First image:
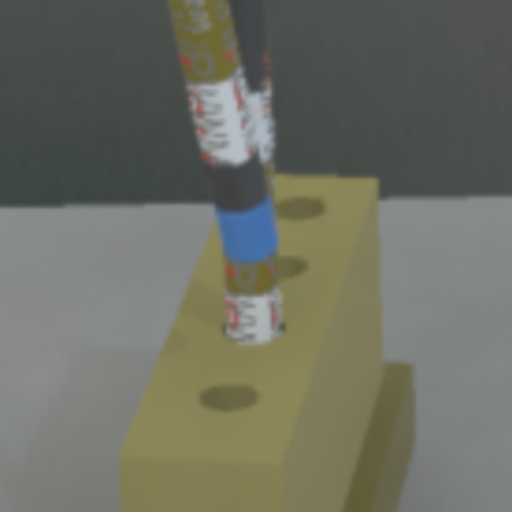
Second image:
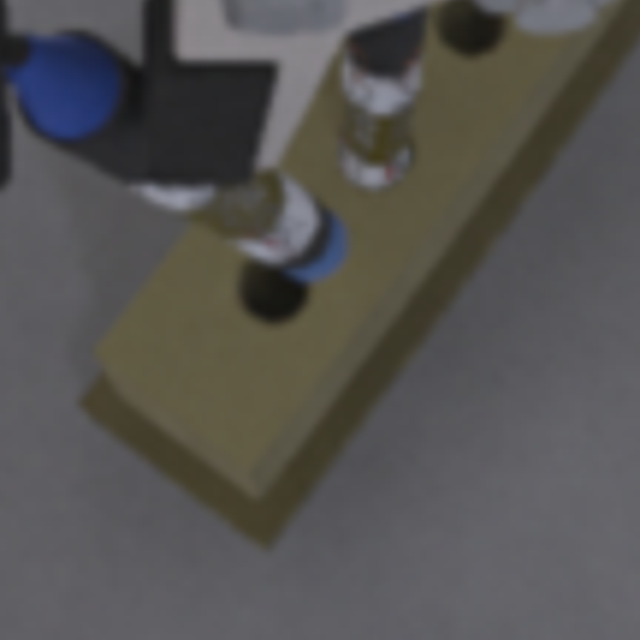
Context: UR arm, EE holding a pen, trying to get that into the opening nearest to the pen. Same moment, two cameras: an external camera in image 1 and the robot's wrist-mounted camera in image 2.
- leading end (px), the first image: [252, 250]
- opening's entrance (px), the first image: [229, 394]
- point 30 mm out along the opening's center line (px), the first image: [220, 214]
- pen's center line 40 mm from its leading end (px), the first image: [203, 28]
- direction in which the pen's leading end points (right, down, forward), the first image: [0.13, 0.83, 0.55]
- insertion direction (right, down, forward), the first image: [0.01, 0.92, 0.39]
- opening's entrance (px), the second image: [273, 285]
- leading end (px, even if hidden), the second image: [313, 244]
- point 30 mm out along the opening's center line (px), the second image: [267, 228]
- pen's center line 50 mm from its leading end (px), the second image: [198, 169]
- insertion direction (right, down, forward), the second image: [0.10, 0.26, 0.96]
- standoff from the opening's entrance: 22.8 mm
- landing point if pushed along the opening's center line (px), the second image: [313, 286]
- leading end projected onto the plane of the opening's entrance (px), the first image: [258, 386]
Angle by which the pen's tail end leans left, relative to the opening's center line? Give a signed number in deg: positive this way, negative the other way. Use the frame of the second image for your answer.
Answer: +11
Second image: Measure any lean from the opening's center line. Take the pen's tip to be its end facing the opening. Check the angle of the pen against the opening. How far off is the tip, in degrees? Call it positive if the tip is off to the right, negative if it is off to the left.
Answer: +11°
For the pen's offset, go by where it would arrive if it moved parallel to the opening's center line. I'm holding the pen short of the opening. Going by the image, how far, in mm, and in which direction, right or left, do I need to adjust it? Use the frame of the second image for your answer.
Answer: 4.9 mm, left
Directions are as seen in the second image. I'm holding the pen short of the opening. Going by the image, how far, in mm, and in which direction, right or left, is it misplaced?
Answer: 4.9 mm, right
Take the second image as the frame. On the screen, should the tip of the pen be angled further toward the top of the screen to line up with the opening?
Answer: No
